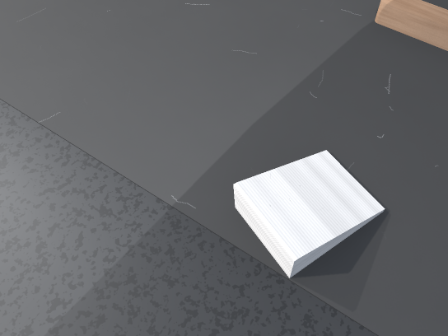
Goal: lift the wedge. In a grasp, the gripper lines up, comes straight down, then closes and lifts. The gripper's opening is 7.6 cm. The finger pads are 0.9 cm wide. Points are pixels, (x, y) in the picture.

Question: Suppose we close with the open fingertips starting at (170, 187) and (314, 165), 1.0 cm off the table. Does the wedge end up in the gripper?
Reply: No.
